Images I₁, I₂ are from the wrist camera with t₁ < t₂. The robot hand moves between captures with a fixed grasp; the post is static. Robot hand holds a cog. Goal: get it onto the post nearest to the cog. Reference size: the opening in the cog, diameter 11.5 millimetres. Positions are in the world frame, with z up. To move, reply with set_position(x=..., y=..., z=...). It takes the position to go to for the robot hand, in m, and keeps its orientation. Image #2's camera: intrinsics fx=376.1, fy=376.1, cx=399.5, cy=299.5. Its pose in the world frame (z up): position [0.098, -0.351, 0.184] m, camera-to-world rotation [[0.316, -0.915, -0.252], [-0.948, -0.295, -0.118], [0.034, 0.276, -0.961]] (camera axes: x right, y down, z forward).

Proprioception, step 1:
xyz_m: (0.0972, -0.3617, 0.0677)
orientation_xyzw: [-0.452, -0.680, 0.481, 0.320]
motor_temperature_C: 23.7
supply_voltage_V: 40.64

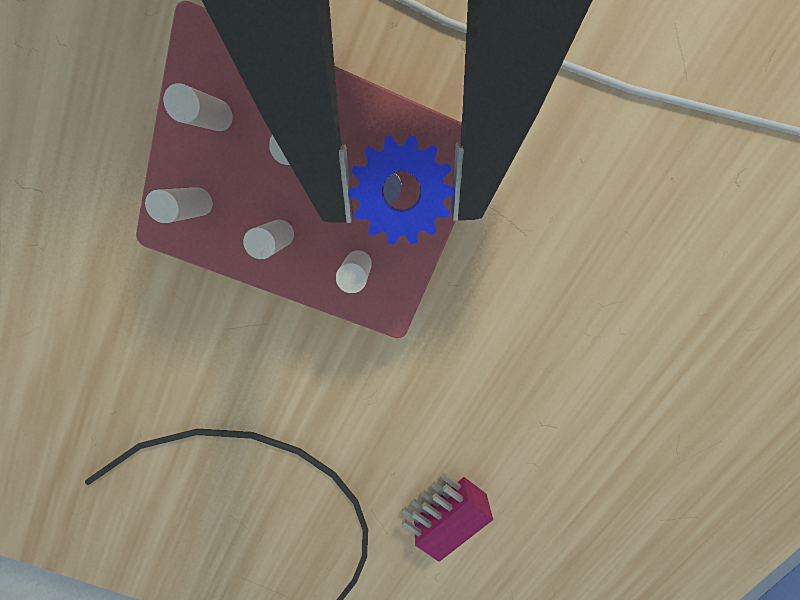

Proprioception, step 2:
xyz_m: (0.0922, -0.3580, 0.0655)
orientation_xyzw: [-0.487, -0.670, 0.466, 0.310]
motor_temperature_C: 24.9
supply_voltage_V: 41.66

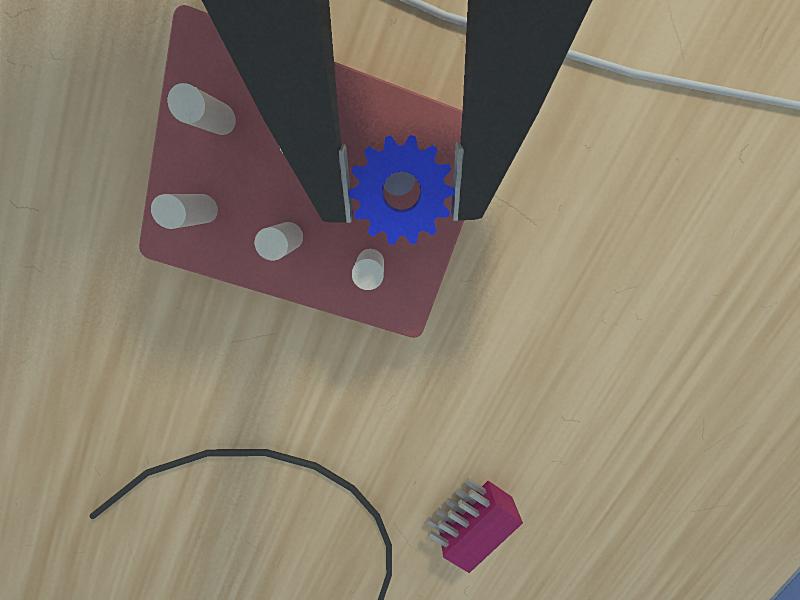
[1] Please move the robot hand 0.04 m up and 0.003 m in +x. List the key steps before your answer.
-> Now at (0.0922, -0.3580, 0.0655)
Move by (0.0030, 0.0000, 0.0400)
x: 0.0922 + 0.0030 = 0.0952
y: -0.3580 + 0.0000 = -0.3580
z: 0.0655 + 0.0400 = 0.1055
=> set_position(x=0.0952, y=-0.3580, z=0.1055)

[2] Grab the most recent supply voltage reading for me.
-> 41.66 V
